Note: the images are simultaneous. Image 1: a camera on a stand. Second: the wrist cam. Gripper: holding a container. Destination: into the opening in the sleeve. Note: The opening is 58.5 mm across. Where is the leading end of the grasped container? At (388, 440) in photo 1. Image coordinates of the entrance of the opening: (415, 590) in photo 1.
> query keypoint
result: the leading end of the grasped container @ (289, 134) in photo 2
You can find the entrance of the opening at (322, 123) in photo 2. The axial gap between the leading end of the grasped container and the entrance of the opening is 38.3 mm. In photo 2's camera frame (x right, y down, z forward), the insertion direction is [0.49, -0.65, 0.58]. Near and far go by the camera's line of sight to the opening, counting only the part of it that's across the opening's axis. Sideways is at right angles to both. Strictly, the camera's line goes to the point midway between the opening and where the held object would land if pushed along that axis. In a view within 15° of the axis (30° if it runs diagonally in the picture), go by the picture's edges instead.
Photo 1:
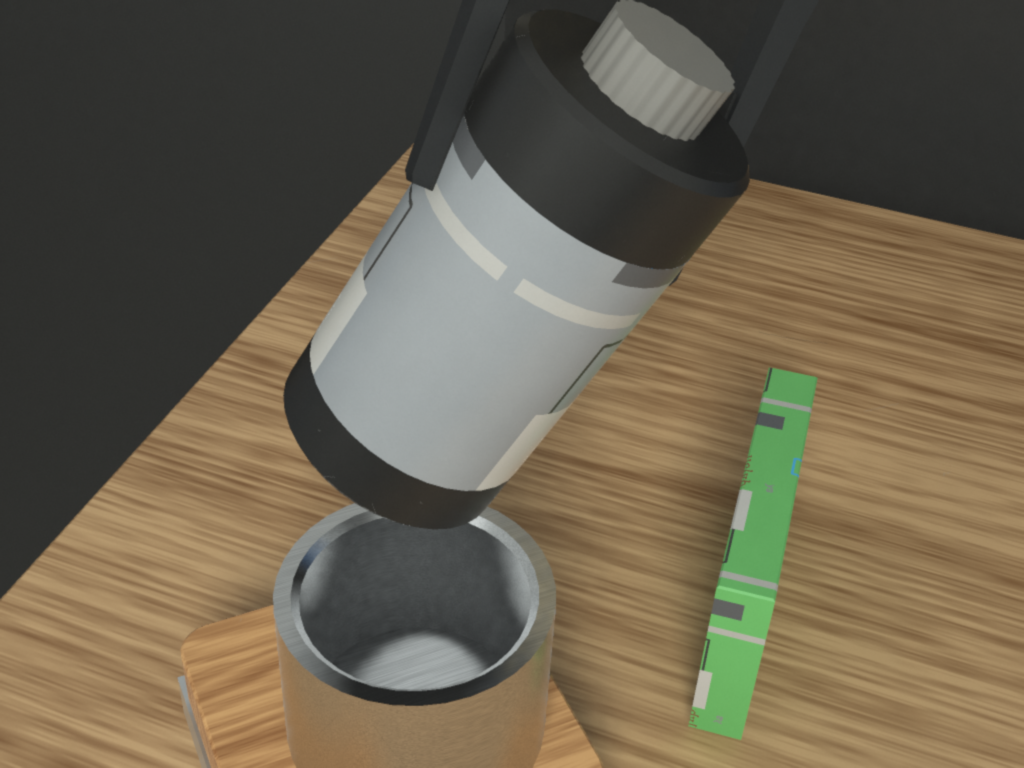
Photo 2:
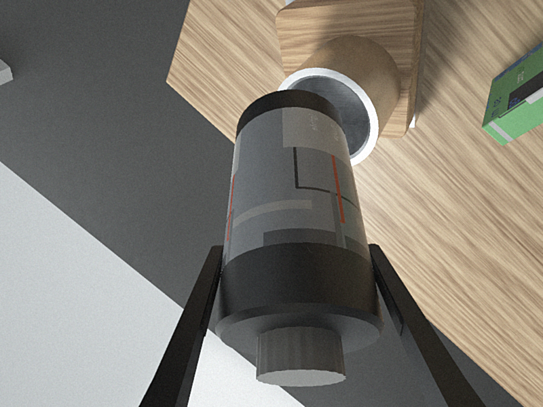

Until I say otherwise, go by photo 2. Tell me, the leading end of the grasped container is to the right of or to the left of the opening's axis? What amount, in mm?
Left, 10.8 mm
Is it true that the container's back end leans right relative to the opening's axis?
Yes
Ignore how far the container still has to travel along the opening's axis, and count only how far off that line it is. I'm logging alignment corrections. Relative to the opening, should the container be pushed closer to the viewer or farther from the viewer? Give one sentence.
It should be pushed farther from the viewer.
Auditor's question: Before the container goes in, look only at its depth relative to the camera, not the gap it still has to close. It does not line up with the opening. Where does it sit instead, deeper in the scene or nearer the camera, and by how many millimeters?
Nearer the camera, 10.9 mm
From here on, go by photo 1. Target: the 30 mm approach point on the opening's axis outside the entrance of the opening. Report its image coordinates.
(415, 505)
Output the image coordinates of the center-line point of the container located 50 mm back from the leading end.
(495, 293)
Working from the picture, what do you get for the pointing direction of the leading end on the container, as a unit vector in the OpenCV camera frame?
[-0.52, 0.68, 0.52]
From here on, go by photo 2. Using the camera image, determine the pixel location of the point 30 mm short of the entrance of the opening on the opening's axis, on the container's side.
(301, 149)
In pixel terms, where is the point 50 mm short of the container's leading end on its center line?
(292, 207)
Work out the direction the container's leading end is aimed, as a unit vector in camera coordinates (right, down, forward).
[0.00, -0.79, 0.61]
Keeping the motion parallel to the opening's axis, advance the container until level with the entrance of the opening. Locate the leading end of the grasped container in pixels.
(318, 100)
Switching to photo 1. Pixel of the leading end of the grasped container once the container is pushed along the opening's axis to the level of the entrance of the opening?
(390, 550)
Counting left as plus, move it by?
-6.2 mm
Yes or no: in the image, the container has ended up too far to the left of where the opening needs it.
Yes
